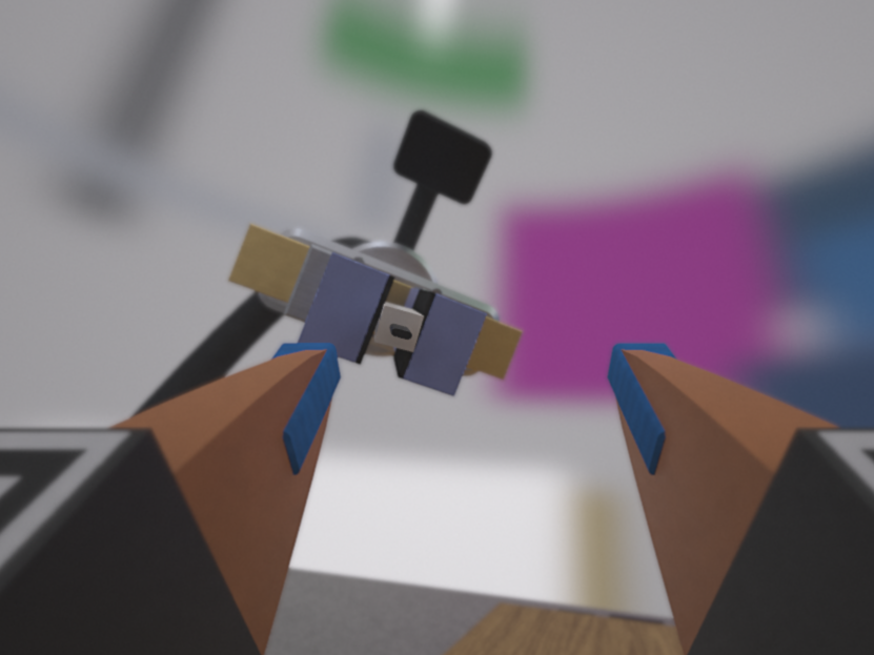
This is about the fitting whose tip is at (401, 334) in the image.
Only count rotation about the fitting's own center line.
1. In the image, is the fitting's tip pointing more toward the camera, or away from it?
Toward
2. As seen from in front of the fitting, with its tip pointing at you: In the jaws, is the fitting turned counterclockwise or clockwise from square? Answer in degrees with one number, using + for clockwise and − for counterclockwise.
-5
